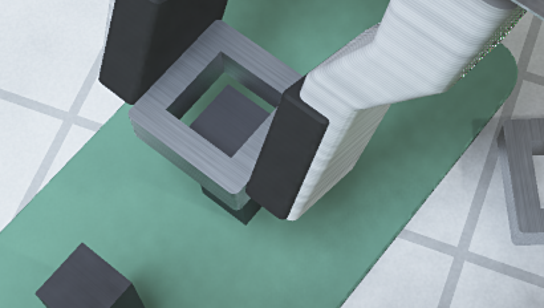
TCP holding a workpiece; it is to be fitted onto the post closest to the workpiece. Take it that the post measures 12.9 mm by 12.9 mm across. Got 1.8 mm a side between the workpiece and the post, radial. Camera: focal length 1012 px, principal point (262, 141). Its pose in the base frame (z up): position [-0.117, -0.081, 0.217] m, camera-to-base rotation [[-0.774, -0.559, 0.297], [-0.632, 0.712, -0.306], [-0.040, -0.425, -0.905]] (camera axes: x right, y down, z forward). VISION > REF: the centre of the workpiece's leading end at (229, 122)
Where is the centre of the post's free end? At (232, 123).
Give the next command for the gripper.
It's lined up and straight, so slide it straight on.
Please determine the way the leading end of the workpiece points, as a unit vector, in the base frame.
[0.00, 0.00, -1.00]
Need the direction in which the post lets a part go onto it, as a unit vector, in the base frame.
[0.00, 0.00, -1.00]
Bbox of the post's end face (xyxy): [186, 83, 277, 165]
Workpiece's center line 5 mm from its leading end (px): (227, 111)
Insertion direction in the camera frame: [0.04, 0.42, 0.90]
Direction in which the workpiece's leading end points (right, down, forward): [0.04, 0.42, 0.90]
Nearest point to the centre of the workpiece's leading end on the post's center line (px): (232, 123)
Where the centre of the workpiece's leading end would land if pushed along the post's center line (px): (229, 123)
